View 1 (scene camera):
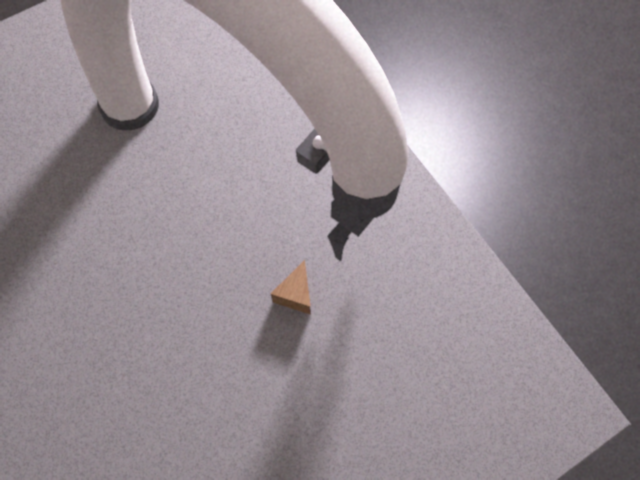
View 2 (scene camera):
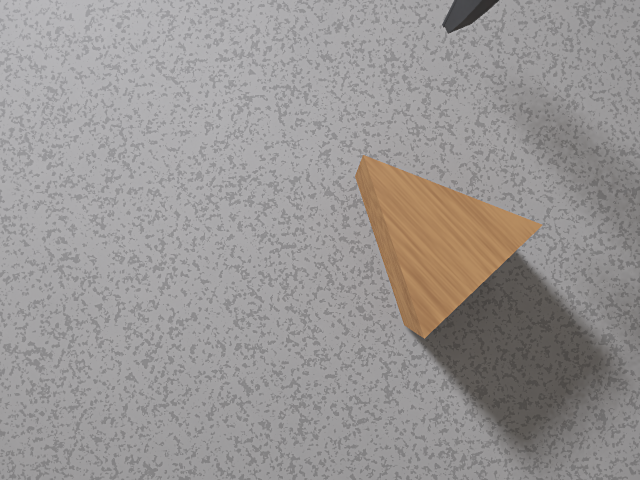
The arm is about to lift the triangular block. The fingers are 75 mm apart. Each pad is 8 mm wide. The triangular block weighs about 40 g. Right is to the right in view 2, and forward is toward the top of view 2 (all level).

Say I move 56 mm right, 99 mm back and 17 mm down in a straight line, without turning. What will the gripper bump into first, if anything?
Nothing
